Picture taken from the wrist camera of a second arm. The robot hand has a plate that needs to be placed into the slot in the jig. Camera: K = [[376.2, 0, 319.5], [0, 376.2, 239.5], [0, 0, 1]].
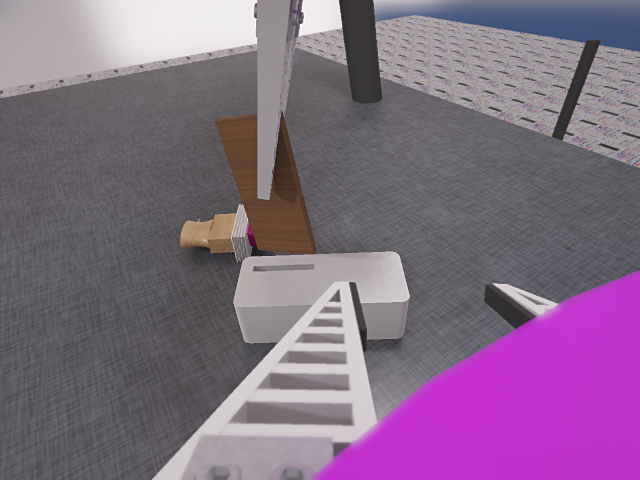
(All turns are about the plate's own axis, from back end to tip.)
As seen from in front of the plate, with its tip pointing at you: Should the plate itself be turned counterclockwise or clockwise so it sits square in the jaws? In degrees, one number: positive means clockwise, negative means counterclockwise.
24.3

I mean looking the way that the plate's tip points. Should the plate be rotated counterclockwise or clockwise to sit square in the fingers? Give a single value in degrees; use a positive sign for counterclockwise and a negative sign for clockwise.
24.3

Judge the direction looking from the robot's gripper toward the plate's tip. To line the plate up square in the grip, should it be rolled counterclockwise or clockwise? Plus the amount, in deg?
counterclockwise, 24.3 degrees

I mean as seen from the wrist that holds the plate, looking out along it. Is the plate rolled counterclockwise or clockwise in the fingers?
clockwise
